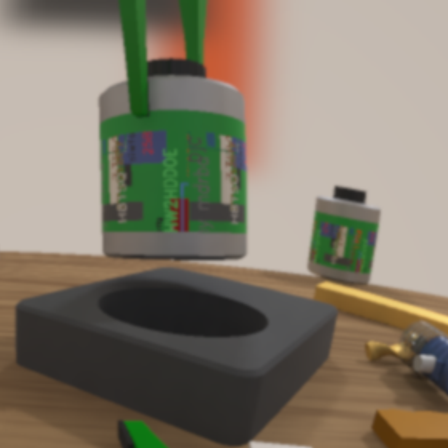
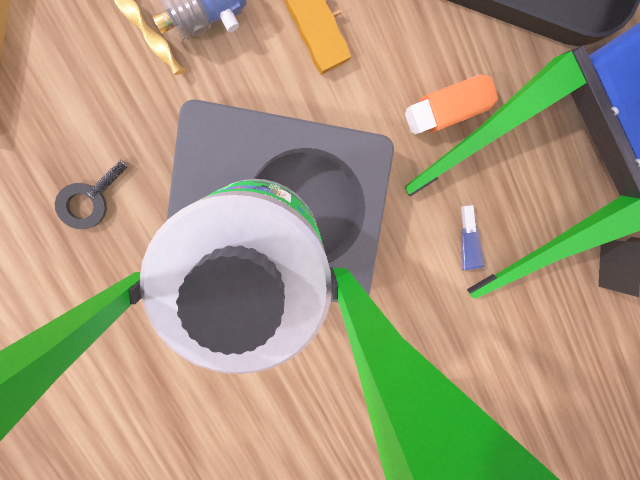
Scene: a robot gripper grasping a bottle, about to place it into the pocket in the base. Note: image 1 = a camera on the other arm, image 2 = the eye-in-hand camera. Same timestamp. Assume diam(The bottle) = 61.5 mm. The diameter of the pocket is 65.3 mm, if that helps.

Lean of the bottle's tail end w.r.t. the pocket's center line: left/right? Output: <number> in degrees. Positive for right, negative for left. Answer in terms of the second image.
-4

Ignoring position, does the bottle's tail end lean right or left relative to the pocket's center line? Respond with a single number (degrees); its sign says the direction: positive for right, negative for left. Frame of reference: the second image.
-4

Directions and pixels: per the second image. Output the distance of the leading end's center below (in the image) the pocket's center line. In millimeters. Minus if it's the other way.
15.3

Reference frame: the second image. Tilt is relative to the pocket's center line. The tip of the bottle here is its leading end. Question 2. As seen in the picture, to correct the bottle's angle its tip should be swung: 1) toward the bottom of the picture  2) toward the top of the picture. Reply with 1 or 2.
1

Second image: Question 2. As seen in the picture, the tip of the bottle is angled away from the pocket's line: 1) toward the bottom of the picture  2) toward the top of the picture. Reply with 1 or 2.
2

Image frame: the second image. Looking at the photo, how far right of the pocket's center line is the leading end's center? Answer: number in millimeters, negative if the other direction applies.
-26.5

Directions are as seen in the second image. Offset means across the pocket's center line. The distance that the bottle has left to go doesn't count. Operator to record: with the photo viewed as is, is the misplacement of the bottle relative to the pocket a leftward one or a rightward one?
Leftward
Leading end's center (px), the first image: (174, 256)
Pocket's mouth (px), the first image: (183, 308)
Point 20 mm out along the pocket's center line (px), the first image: (188, 256)
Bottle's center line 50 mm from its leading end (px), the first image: (172, 140)
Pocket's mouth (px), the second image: (306, 208)
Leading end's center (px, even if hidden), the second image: (257, 240)
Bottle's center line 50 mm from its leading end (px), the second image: (244, 271)
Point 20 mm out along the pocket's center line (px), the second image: (311, 210)
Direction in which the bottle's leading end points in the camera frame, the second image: [-0.07, -0.23, 0.97]
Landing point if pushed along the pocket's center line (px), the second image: (258, 237)
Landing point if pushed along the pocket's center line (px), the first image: (171, 289)
